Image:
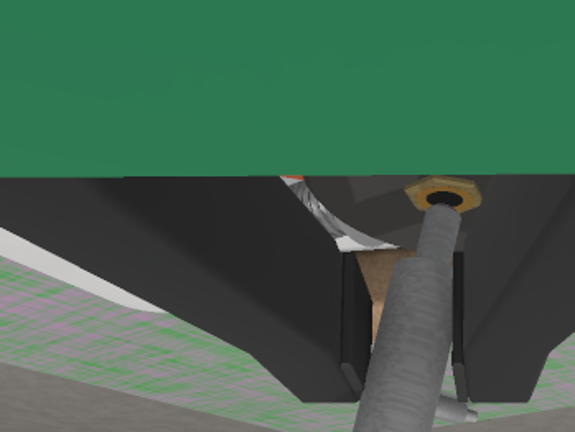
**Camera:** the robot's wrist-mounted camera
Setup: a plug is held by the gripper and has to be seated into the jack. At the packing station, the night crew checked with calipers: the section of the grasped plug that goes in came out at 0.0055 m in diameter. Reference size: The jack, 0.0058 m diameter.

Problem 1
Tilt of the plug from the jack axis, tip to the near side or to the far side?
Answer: far side

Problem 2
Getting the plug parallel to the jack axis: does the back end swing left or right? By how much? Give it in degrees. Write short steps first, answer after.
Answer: Tip at (444, 210)
30 mm back along its center line: (401, 392)
If it were straight, that would be at (436, 400)
The difference has a component of 35.2 px left
At about 6.71 px/mm, that's 35.2 / 6.71 = 5.2 mm
Its back end leans asin(5.2 / 30) = 10° that way, so its tip points right
=> right, 10 degrees

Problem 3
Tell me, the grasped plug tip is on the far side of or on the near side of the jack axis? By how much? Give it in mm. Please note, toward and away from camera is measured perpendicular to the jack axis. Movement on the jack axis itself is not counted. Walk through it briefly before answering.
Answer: Tip at (444, 210), jack at (444, 199)
Gap along the axis ≈ 1.8 mm
Pushed straight in, it lands at (445, 199)
Its miss has a component of 0.0 px to the far side
Scale that way ≈ 2.85 px/mm
Offset = 0.0 / 2.85 = 0.0 mm
=> 0.0 mm

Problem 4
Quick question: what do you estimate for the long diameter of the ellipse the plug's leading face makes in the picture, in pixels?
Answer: 25 px

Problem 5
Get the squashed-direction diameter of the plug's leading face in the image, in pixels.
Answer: 12 px

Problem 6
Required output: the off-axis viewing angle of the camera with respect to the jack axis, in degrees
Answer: 65 degrees
